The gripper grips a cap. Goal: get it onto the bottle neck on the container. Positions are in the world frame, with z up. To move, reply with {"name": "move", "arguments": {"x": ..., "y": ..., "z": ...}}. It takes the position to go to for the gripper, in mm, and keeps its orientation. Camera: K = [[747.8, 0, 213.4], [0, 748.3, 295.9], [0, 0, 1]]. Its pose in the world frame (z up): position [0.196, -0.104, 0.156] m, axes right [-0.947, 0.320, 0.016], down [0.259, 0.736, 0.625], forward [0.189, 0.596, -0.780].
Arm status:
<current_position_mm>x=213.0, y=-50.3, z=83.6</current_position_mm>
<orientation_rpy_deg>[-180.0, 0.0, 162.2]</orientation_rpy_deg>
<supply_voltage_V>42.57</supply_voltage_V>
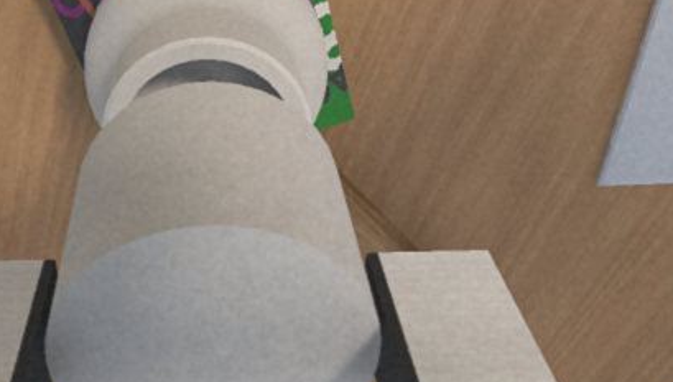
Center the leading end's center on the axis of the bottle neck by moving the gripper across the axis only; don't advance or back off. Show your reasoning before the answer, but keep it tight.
Now at x=213.0, y=-50.3, z=83.6
Move by x=-0.6, y=-1.9, z=0.0
x: 213.0 - 0.6 = 212.4
y: -50.3 - 1.9 = -52.2
z: 83.6 + 0.0 = 83.6
Final answer: {"name": "move", "arguments": {"x": 212.4, "y": -52.2, "z": 83.6}}
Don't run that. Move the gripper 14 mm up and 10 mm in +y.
{"name": "move", "arguments": {"x": 213.0, "y": -40.3, "z": 97.6}}
